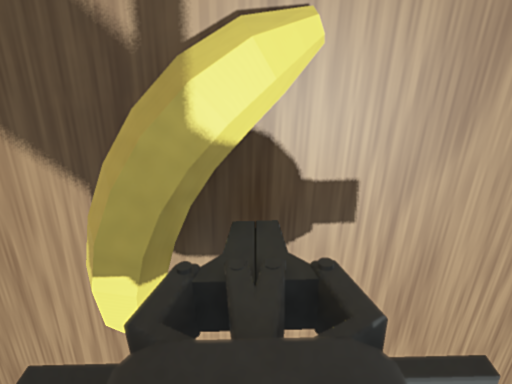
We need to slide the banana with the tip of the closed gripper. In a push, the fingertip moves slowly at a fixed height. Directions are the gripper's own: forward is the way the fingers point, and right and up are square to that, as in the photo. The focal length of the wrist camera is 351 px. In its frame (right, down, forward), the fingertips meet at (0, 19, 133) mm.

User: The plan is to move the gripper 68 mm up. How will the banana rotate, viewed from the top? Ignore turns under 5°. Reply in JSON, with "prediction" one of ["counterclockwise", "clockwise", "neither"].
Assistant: {"prediction": "counterclockwise"}

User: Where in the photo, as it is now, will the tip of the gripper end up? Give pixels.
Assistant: (250, 49)

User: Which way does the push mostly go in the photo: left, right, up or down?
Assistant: up
